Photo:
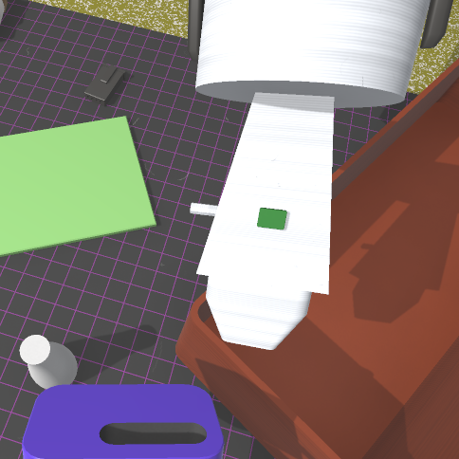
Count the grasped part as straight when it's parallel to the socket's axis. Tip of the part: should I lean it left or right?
Right.

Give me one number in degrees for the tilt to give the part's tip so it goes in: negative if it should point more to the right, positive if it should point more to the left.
-3°

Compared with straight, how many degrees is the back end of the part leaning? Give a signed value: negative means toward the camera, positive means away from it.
+3°

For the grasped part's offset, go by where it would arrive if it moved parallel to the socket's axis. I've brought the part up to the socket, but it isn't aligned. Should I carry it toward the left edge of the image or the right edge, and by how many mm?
The left edge, 23.5 mm

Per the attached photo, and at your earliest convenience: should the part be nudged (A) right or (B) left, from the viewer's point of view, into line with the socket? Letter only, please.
B

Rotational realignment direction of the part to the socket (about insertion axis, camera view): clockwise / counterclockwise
counterclockwise

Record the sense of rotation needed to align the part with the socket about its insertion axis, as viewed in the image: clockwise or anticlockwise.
anticlockwise

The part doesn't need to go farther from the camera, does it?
No, it doesn't.

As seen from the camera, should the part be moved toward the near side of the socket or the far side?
near

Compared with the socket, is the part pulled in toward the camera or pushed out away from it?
Pushed out

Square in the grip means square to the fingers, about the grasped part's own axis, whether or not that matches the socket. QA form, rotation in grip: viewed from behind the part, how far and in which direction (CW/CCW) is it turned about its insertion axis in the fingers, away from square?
10° CCW
